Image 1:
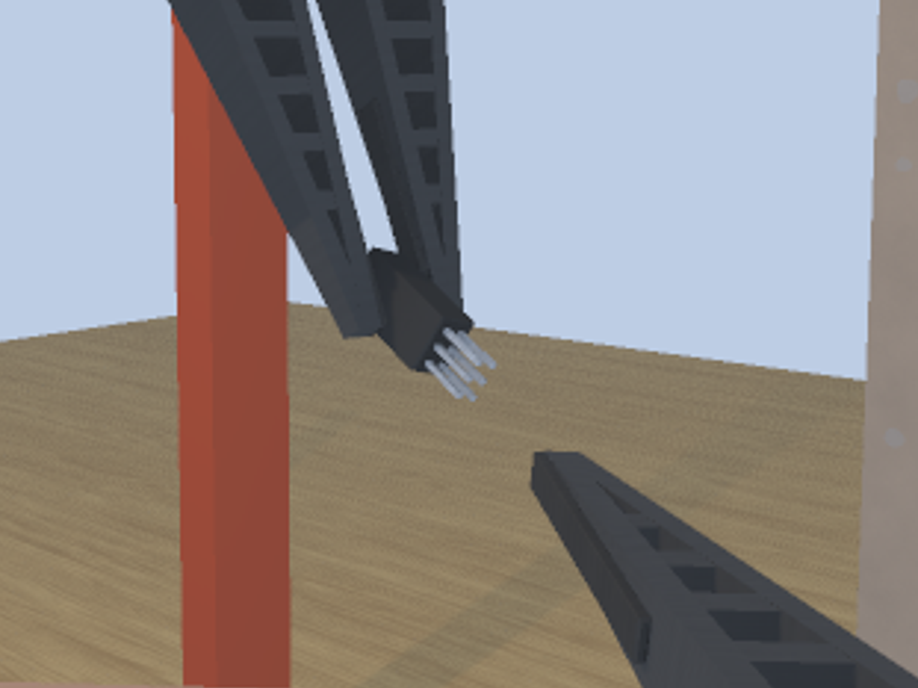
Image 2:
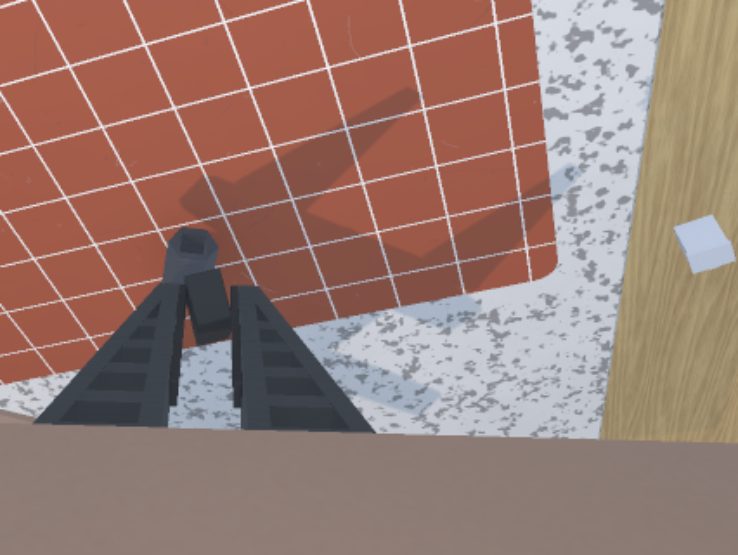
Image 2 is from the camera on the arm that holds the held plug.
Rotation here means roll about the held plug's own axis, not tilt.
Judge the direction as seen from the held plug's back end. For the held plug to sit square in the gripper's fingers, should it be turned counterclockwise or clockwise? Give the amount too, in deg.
Clockwise, 15.5°
